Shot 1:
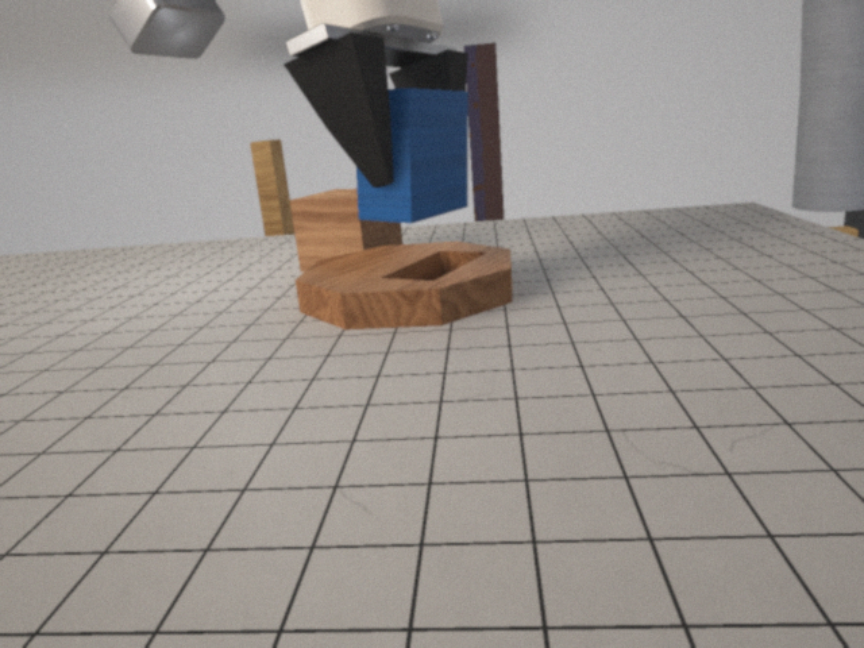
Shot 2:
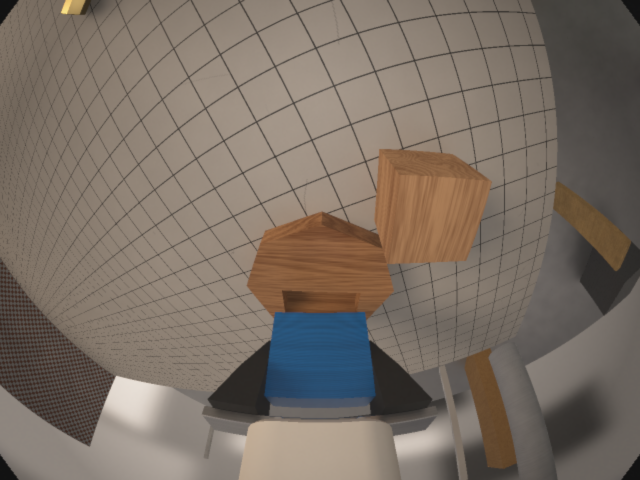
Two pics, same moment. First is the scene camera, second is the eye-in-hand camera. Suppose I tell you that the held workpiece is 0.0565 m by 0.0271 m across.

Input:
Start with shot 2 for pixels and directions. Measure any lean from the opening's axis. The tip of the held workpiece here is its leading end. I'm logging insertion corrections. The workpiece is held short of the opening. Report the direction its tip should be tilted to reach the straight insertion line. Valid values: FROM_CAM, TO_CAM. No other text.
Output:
FROM_CAM
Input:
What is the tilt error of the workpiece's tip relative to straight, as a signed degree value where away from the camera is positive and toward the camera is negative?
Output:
-4°
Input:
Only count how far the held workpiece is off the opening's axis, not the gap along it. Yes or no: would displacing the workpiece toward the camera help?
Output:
No
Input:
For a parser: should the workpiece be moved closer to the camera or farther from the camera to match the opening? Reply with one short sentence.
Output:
It should be moved farther from the camera.
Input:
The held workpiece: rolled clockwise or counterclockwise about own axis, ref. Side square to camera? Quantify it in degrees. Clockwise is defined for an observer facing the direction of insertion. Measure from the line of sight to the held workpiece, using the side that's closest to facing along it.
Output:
0 degrees
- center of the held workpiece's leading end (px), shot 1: (416, 212)
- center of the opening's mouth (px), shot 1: (437, 264)
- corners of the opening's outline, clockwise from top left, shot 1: (380, 278), (439, 250), (488, 252), (433, 280)
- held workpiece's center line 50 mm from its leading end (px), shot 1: (414, 101)
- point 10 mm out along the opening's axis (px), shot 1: (435, 243)
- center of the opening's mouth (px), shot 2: (320, 304)
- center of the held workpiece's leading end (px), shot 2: (319, 323)
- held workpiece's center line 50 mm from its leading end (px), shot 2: (319, 396)
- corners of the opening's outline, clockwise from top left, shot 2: (281, 290), (360, 292), (355, 315), (285, 313)
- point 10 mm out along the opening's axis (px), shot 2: (320, 314)
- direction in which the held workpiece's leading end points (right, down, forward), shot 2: [0.00, -0.63, 0.78]
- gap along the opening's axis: 25 mm
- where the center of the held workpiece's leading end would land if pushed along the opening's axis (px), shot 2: (321, 296)
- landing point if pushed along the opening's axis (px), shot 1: (420, 263)
